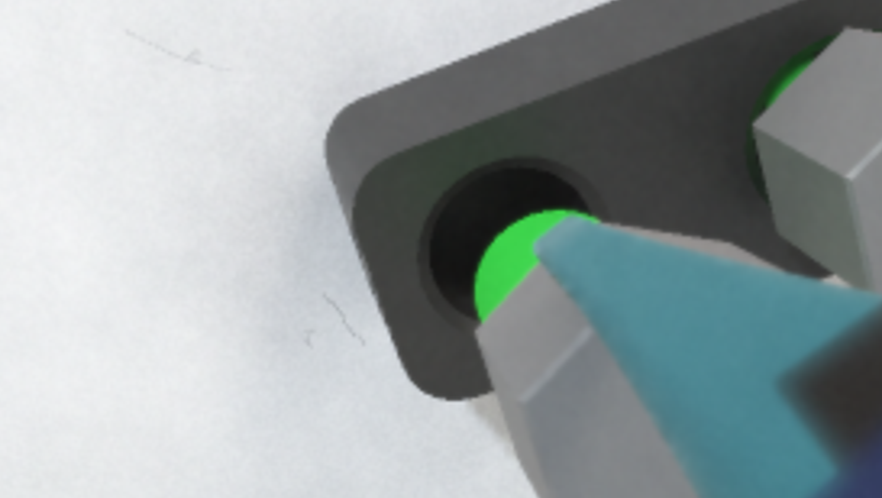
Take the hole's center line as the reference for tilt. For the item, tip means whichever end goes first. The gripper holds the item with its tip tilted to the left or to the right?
The tip is tilted to the right.

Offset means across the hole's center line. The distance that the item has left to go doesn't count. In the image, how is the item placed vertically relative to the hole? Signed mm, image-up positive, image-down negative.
-0.7 mm

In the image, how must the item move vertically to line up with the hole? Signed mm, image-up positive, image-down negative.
+0.7 mm

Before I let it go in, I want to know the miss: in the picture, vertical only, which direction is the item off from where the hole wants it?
Down

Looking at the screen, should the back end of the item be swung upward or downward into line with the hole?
downward

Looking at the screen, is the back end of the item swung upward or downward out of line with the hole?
upward

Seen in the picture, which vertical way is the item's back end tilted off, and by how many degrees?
Up, 7°

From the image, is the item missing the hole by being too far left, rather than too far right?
No
